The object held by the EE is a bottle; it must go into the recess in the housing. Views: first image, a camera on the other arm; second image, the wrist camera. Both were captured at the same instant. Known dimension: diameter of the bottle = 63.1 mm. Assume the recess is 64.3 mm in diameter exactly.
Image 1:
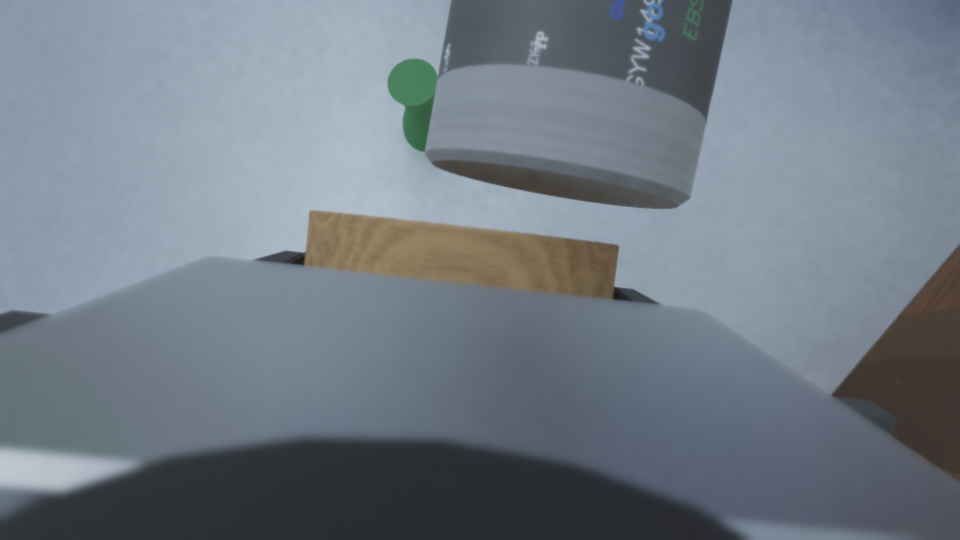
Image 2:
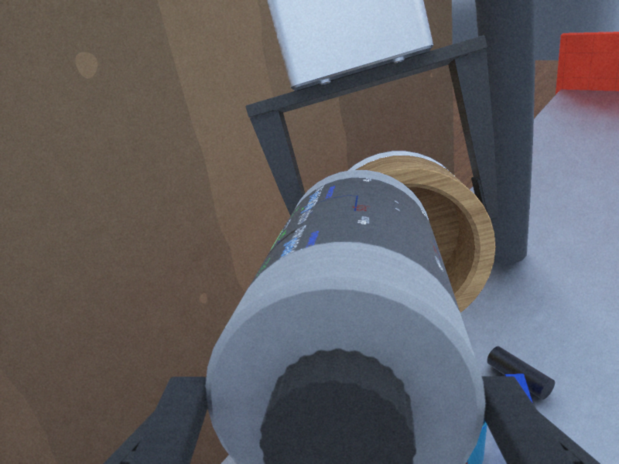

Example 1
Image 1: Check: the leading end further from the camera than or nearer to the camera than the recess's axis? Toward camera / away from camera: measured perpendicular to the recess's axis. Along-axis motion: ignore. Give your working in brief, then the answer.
Image 1: leading end at (551, 186), recess at (465, 228)
Image 2: leading end at (358, 239), recess at (407, 254)
Let g be the gap along the axis, d the offset away from image 1's camera, and s the offset to the right in image 1
s ≈ 20.7 mm
In image 1 it looks 12.3 mm out along the axis: 1.0 g - 0.01 d = 12.3
In image 2 it looks -13.7 mm out along the axis: 0.36 g + 0.92 d - 0.17 s = -13.7
Solving: g = 12.1 mm, d = -15.8 mm
Answer: Nearer
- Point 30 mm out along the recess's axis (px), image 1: (478, 117)
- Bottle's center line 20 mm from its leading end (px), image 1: (567, 103)
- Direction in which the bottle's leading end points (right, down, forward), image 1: [-0.18, 0.98, 0.08]
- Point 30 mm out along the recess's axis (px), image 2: (416, 278)
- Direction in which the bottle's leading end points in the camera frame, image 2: [0.12, -0.32, 0.94]
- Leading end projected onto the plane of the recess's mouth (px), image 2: (357, 231)
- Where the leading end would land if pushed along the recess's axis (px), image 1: (545, 236)
